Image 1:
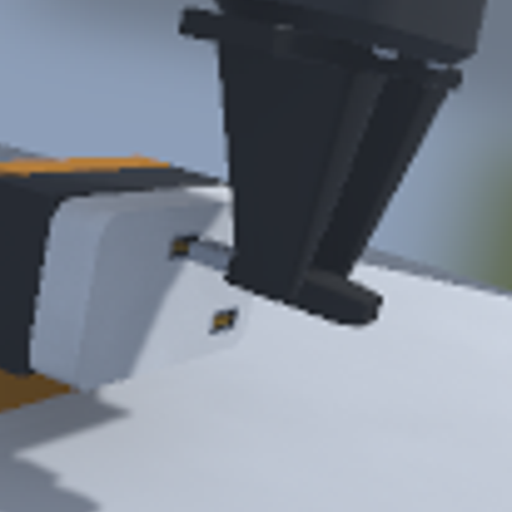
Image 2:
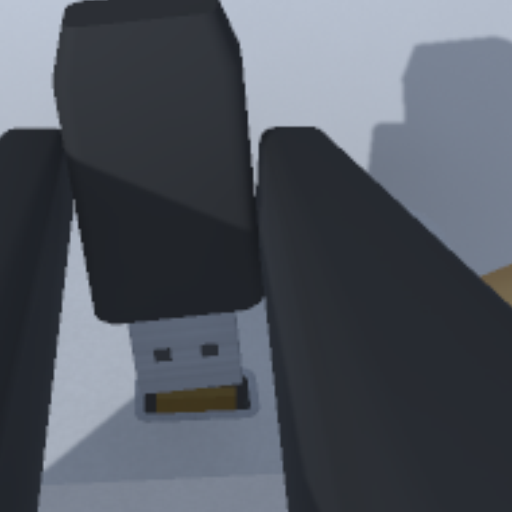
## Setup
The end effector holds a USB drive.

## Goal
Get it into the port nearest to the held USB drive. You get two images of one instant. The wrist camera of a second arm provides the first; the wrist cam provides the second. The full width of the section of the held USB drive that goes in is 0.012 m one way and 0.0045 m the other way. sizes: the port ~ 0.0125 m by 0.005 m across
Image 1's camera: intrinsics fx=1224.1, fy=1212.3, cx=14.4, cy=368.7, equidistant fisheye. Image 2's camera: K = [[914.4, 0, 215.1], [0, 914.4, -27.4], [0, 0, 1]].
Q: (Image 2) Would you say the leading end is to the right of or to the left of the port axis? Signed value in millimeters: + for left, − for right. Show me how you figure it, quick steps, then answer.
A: Leading end at (191, 375), port at (196, 394)
Gap along the axis ≈ 3.5 mm
Pushed straight in, it lands at (190, 396)
Its miss has a component of 5.9 px left
Scale that way ≈ 8.44 px/mm
Offset = 5.9 / 8.44 = 0.7 mm
Answer: 0.7
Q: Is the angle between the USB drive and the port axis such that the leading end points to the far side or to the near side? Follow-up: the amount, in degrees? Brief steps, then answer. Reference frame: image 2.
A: If it were straight, the USB drive would be seen about 42° from end-on
It's seen about 45° from end-on
Its back end leans 45 - 42 = 3° to the far side, so its leading end points to the near side
Answer: 3 deg to the near side
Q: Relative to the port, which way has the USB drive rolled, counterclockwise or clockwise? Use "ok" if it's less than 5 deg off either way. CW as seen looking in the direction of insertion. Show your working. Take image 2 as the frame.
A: Across its leading end, its midline runs from (139, 381) to (242, 369)
Matched to the port, that would run from (139, 382) to (242, 368)
So it's rolled about 1° clockwise
Answer: ok
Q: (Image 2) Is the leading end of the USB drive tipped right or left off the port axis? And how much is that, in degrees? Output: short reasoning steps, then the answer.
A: Leading end at (191, 375)
30 mm back along its center line: (160, 157)
If it were straight, that would be at (195, 164)
The difference has a component of 35.1 px left
At about 9.64 px/mm, that's 35.1 / 9.64 = 3.6 mm
Its back end leans asin(3.6 / 30) = 7° that way, so its leading end points right
Answer: 7 deg right
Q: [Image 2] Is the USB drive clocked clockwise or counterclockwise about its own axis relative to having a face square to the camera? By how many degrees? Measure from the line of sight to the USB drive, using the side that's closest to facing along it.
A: 5 deg clockwise
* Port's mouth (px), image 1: (184, 246)
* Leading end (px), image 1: (197, 248)
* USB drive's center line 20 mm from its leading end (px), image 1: (269, 274)
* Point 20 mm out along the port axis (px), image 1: (252, 268)
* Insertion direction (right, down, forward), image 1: [-0.76, -0.32, 0.56]
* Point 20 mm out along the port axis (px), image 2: (199, 263)
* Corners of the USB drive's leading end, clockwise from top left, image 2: (140, 366), (240, 355), (243, 385), (139, 396)
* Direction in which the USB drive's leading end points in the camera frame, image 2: [0.09, 0.92, 0.37]
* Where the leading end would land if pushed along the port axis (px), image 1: (185, 244)
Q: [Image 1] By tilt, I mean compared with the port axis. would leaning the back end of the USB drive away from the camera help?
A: no
